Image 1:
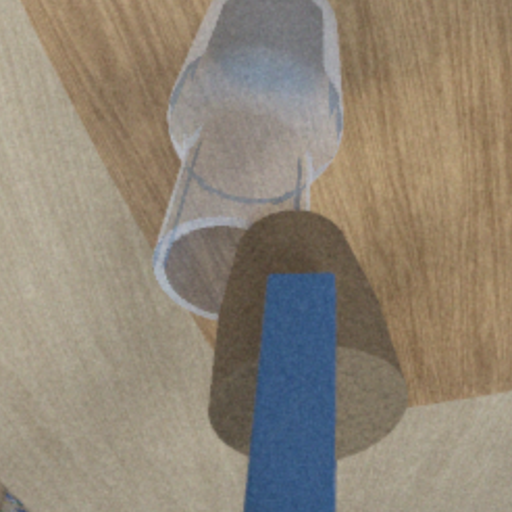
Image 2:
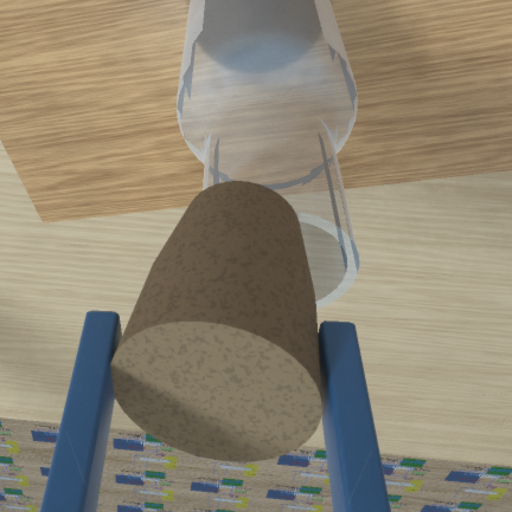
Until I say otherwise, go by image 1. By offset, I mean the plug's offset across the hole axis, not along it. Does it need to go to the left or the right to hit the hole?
left
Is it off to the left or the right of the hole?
right
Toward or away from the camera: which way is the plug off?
Toward the camera
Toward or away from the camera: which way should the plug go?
Away from the camera
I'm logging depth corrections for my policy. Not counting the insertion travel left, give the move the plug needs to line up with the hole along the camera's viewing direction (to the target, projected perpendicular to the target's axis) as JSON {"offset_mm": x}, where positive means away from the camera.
{"offset_mm": 12.5}
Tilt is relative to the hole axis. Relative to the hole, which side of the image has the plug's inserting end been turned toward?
Left
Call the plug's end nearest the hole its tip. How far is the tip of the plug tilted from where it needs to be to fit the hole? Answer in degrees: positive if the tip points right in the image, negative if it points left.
-5.4°
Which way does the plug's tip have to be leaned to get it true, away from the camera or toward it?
Toward
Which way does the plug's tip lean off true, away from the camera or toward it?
Away
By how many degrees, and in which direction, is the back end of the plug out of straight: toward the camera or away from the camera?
8.4°, toward the camera
